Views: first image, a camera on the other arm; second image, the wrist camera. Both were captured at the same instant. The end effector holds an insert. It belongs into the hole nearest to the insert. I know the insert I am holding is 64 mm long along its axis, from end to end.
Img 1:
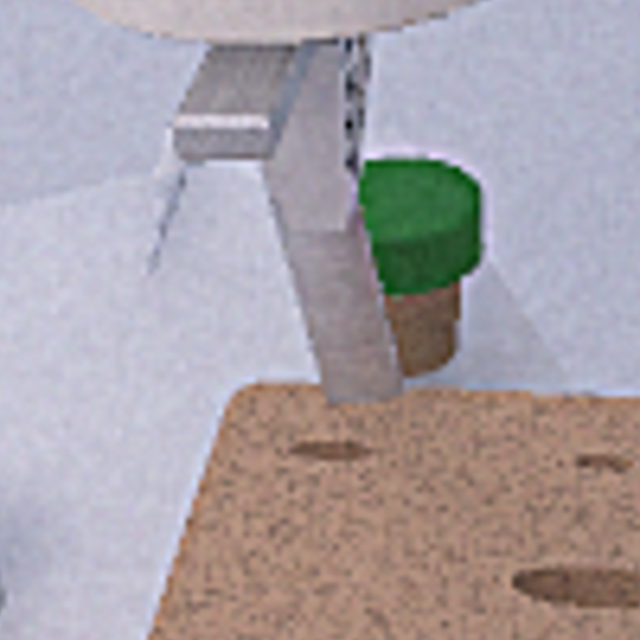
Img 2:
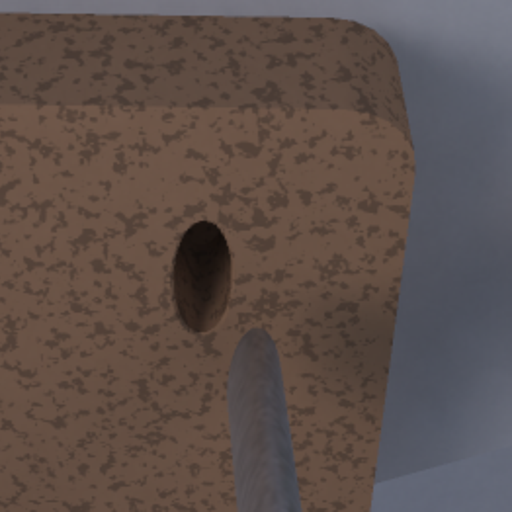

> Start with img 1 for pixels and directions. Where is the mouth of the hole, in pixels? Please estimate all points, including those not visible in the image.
(331, 449)

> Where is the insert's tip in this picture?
(366, 396)

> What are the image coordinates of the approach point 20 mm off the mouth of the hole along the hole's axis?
(323, 361)

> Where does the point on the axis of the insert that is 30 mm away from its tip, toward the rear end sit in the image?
(328, 256)

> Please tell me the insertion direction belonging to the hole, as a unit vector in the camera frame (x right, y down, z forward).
[0.08, 0.73, 0.68]

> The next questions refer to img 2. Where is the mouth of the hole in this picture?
(202, 280)

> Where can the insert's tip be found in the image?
(254, 388)

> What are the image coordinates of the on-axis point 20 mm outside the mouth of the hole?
(203, 440)

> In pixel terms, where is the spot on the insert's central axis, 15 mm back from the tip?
(267, 498)

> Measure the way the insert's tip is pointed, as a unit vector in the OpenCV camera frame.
[-0.04, -0.41, 0.91]

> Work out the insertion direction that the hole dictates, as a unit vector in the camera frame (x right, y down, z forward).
[0.01, -0.56, 0.83]

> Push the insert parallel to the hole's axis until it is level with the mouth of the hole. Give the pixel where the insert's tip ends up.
(251, 323)

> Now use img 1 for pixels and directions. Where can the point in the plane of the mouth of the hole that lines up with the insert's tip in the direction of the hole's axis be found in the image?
(369, 433)

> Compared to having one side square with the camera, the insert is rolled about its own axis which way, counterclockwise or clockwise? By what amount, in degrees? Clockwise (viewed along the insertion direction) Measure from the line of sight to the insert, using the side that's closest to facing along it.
Unclear from this view: probably between 41° clockwise and 12° clockwise. I'd look again from closer, or from another side.

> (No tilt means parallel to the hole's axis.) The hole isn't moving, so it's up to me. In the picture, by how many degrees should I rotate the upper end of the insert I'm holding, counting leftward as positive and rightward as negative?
-9°

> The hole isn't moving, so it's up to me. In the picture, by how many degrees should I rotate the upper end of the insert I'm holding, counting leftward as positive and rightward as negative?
-9°

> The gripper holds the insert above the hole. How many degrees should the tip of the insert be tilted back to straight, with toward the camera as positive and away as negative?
-4°

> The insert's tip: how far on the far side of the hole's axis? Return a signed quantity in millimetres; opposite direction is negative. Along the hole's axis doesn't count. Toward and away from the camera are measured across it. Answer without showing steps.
3.9

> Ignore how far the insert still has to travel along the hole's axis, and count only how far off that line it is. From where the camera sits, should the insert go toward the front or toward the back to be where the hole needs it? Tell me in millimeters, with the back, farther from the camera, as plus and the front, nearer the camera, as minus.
-3.9 mm

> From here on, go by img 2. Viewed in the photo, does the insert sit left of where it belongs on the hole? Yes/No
No

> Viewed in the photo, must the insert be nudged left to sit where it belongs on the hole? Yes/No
Yes
